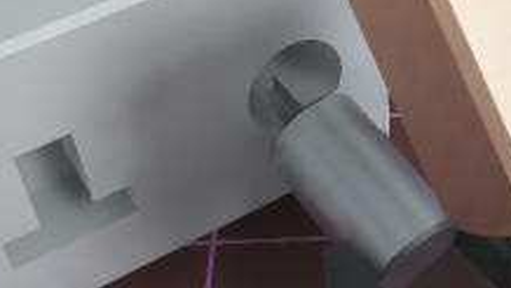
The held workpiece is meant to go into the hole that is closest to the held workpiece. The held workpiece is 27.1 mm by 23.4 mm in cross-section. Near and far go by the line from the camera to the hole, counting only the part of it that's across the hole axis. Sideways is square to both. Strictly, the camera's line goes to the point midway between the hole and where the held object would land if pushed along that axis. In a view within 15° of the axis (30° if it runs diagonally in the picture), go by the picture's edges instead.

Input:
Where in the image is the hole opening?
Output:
(296, 86)

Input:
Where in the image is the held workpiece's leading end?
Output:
(308, 127)

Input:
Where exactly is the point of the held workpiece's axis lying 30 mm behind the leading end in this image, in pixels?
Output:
(393, 229)

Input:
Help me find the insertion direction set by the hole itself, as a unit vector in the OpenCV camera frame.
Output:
[-0.51, -0.53, 0.68]

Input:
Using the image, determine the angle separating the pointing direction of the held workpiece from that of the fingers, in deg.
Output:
19.3 degrees

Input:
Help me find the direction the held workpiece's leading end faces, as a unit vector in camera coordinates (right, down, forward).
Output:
[-0.59, -0.68, 0.43]

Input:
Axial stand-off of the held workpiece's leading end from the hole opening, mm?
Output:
4.3 mm

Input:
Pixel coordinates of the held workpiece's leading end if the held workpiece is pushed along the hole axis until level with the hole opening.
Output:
(298, 116)

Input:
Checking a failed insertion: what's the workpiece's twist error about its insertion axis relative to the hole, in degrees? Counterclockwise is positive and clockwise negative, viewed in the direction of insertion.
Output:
-11.2°

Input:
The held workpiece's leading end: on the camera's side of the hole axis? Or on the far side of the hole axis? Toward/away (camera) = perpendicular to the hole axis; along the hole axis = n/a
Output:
far side

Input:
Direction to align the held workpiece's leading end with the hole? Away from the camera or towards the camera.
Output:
towards

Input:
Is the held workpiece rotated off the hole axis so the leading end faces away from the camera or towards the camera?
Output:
towards
